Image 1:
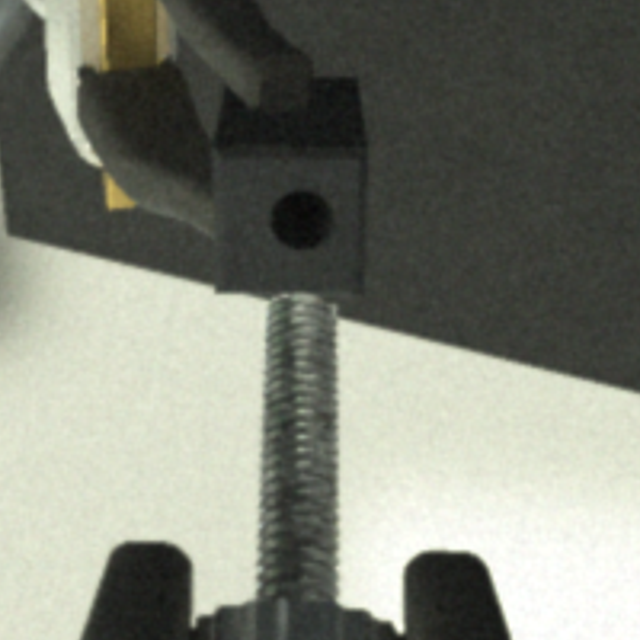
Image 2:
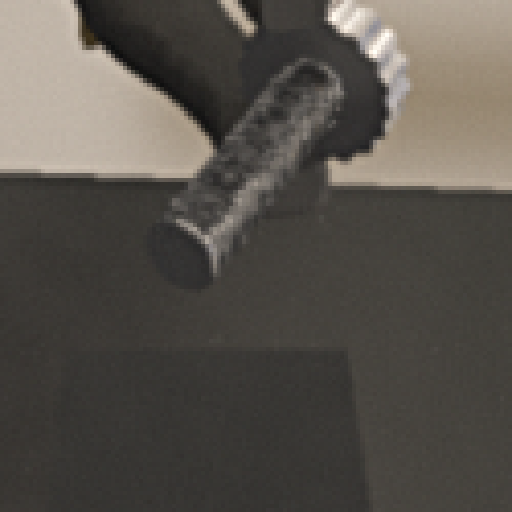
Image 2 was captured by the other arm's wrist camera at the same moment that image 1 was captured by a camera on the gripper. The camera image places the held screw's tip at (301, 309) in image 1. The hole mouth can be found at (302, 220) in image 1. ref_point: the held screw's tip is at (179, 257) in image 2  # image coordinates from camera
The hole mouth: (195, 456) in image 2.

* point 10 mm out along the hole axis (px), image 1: (302, 257)
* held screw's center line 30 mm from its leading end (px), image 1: (297, 608)
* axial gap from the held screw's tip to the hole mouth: 24 mm
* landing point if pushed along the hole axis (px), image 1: (301, 210)
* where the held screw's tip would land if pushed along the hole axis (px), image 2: (177, 455)
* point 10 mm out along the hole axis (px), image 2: (195, 365)
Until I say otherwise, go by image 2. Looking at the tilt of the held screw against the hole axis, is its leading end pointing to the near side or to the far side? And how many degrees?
far side, 1°
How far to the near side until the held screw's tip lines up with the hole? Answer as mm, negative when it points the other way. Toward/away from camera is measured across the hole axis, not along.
0
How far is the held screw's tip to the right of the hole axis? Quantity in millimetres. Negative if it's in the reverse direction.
-1
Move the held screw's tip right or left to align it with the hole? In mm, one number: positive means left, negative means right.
-1
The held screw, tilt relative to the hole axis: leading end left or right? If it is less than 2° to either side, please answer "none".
left
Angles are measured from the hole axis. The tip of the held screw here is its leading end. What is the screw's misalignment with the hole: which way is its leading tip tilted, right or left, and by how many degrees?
Left, 27 degrees
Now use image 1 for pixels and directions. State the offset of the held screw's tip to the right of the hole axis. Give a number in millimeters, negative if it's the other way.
0
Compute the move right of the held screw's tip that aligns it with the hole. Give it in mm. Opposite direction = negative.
0
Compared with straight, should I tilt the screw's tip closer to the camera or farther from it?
Farther from the camera.
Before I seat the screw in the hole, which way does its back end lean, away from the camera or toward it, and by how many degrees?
Away from the camera, by 27 degrees.
